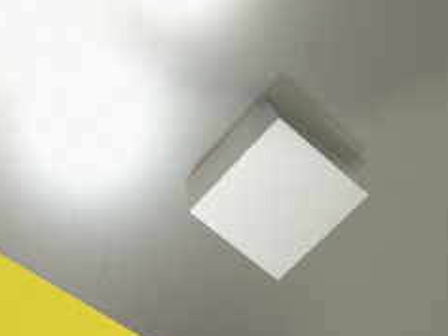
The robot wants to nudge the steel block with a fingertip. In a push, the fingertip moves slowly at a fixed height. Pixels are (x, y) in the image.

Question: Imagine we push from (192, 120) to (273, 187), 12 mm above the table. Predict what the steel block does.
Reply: It slides along with almost no turn.
